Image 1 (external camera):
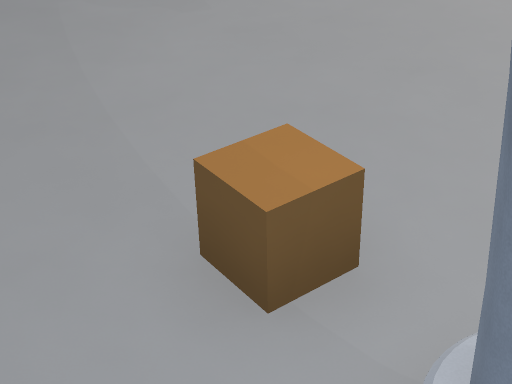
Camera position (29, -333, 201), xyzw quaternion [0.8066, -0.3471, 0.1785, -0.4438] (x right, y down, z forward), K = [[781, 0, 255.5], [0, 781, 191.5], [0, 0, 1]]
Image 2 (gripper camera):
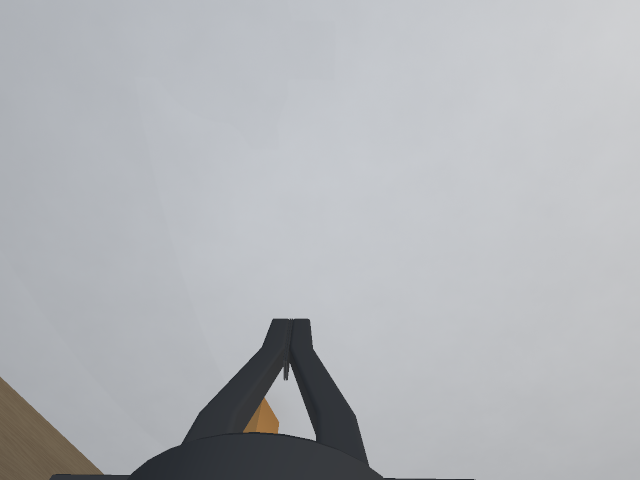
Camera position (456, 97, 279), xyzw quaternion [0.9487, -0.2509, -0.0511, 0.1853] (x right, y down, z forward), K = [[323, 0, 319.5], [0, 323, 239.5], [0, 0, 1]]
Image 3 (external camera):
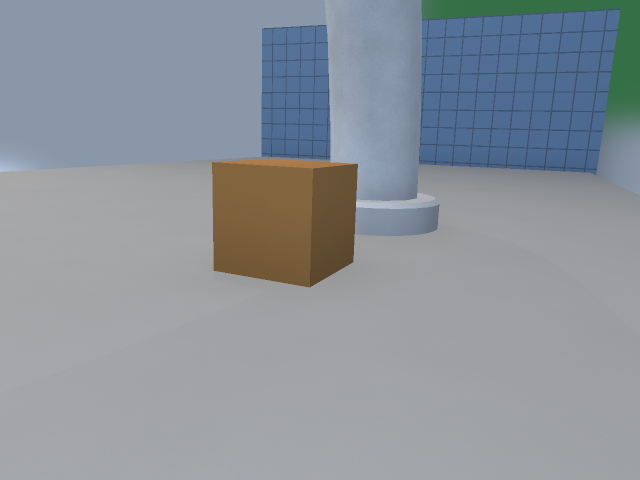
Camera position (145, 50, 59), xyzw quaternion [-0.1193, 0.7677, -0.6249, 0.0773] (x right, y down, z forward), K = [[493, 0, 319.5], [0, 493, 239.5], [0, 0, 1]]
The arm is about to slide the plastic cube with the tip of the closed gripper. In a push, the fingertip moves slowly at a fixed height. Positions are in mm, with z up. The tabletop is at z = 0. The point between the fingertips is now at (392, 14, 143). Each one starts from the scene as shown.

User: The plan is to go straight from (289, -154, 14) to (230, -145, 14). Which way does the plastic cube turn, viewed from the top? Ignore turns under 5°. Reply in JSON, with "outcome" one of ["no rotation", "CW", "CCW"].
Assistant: {"outcome": "CCW"}

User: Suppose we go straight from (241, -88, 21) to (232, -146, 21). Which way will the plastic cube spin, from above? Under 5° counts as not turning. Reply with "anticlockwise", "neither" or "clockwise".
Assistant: clockwise

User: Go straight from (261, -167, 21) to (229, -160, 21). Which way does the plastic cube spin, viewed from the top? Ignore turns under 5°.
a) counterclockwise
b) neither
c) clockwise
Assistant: b

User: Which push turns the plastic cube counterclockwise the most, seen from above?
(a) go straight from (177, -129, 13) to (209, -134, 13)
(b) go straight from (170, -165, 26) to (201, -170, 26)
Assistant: (b)
